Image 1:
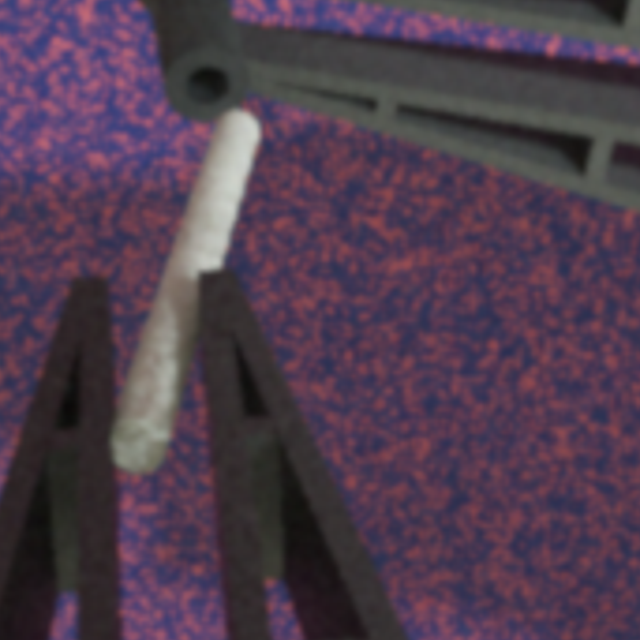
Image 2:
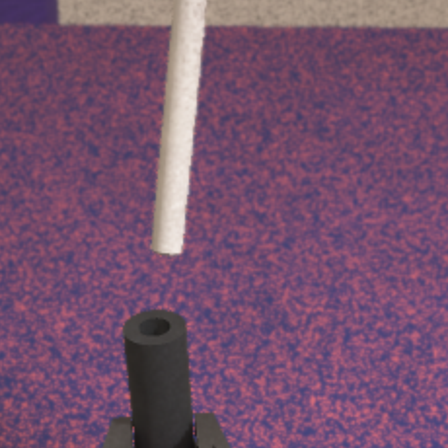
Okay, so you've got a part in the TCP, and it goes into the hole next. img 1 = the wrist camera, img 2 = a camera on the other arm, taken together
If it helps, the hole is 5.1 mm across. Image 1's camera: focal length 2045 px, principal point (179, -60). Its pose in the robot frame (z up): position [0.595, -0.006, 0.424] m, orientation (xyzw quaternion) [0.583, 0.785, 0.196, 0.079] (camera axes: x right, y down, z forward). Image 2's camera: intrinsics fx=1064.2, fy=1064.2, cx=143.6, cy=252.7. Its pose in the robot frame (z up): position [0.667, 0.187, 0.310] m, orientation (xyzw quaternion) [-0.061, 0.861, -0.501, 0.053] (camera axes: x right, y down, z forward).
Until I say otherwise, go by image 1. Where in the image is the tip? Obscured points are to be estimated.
(237, 129)
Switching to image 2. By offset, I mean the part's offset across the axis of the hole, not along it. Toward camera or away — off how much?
1.4 mm toward the camera.
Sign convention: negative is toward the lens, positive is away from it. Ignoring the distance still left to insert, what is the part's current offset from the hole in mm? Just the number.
-1.4
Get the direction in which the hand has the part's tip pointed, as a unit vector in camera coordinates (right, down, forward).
[-0.09, 0.97, 0.25]
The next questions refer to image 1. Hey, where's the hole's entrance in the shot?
(207, 85)
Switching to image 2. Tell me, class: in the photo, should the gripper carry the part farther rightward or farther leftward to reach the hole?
It should carry it farther leftward.
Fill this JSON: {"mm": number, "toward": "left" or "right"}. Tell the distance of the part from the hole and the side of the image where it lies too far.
{"mm": 2.7, "toward": "right"}
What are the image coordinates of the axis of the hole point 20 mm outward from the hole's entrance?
(144, 211)
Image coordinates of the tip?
(166, 252)
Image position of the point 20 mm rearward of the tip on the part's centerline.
(179, 116)
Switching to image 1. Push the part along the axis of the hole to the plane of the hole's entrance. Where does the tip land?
(222, 65)
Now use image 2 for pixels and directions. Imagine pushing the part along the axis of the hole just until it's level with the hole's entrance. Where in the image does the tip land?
(172, 330)
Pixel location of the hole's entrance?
(154, 327)
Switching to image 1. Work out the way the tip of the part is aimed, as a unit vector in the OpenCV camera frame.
[0.14, -0.25, 0.96]
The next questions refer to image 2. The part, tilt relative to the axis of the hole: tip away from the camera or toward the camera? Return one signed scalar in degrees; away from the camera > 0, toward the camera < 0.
-15.0
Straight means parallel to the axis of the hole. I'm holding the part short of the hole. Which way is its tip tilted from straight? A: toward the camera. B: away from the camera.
A
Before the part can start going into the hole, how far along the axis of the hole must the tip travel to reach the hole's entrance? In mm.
13.7 mm
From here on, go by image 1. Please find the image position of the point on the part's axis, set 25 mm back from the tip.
(208, 219)
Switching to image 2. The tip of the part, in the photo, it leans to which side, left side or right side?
left
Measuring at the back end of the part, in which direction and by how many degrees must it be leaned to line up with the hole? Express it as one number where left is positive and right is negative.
+9.7°
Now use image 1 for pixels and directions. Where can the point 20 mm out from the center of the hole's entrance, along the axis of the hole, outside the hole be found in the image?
(228, 182)
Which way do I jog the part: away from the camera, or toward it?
away
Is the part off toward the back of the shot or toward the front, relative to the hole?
Toward the front
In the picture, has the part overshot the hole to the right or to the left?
It has overshot to the right.
